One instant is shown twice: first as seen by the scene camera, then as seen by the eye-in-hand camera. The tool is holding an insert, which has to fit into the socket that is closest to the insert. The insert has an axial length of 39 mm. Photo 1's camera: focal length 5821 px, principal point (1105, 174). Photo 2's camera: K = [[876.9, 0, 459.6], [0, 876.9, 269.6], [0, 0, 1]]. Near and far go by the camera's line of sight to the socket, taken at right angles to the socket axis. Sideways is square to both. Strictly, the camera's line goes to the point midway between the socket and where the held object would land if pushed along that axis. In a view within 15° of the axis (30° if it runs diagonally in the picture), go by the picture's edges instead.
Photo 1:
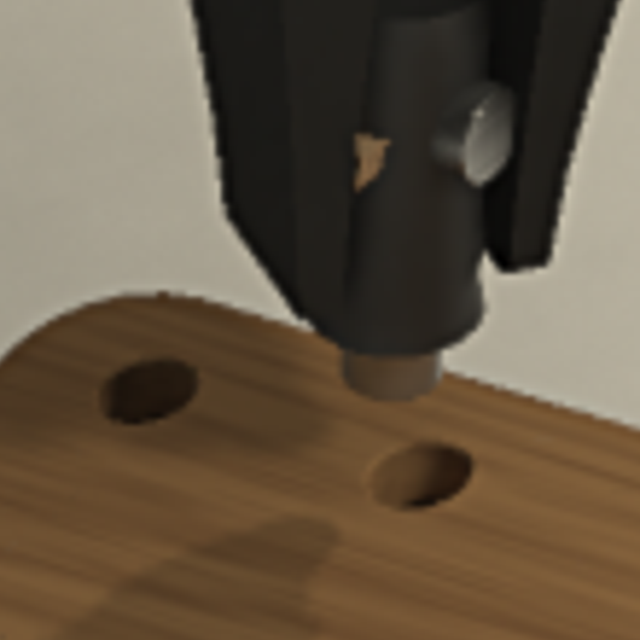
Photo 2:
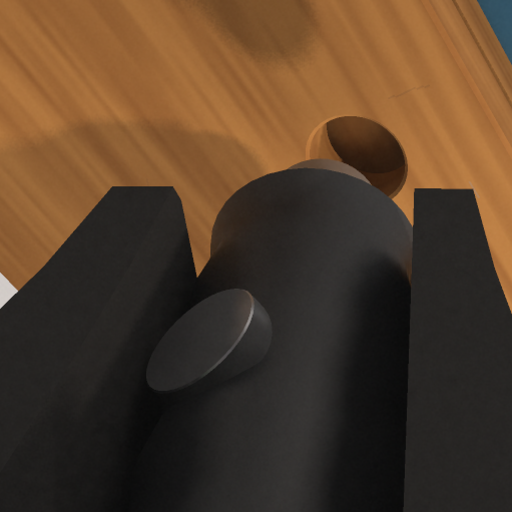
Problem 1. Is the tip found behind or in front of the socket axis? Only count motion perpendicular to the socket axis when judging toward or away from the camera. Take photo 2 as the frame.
In front
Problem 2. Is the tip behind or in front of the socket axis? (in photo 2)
In front
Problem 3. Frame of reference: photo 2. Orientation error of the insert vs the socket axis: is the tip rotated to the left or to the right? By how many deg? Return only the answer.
10° left
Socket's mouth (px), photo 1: (418, 474)
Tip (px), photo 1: (391, 373)
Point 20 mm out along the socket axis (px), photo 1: (379, 285)
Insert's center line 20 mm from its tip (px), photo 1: (396, 174)
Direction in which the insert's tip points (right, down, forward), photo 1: [-0.09, 0.83, 0.55]
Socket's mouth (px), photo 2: (356, 162)
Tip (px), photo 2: (324, 202)
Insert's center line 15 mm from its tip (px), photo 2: (303, 330)
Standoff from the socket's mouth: 9.8 mm
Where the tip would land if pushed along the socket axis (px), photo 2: (354, 146)
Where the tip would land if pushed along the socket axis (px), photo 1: (410, 464)
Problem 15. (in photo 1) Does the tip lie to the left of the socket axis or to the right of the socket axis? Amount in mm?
0.5 mm left
